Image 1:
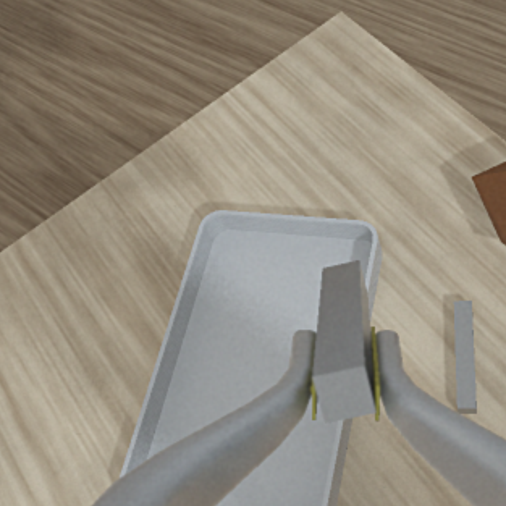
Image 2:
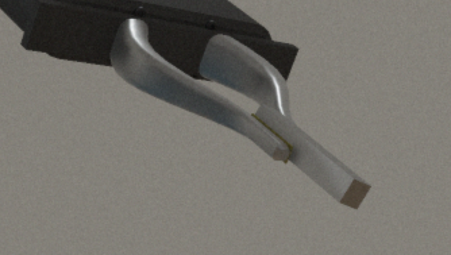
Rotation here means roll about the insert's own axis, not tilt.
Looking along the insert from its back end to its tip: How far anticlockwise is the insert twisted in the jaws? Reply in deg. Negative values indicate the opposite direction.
13
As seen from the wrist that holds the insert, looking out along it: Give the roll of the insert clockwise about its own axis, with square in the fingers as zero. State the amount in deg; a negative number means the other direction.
-13
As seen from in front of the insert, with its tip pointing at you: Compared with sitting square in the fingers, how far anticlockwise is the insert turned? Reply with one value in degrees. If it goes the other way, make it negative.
-13
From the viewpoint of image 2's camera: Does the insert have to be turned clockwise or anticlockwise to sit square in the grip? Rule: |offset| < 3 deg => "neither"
Anticlockwise
